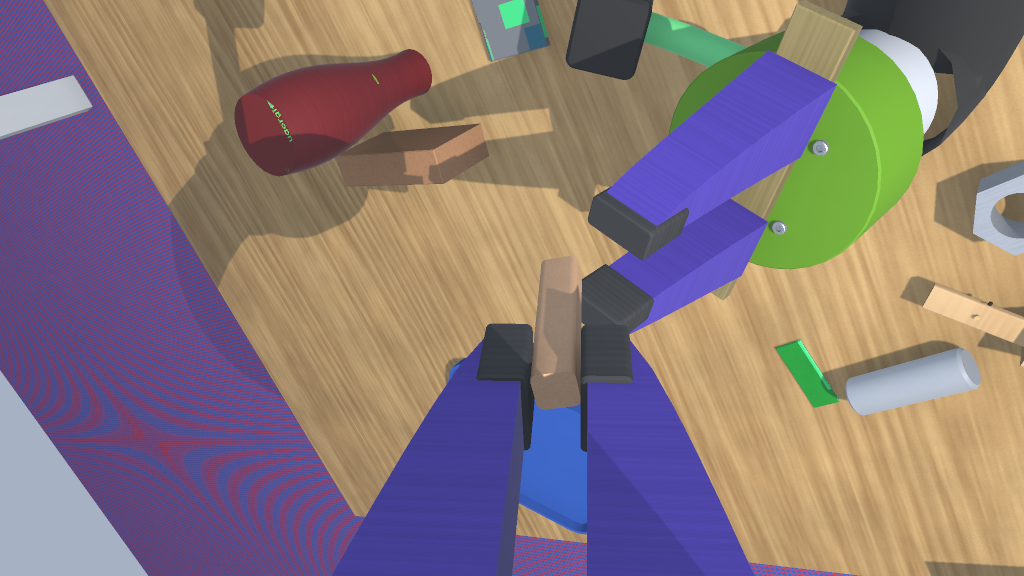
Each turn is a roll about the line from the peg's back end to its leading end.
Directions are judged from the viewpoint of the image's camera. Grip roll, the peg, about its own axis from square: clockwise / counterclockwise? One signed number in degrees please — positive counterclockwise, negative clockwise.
+10
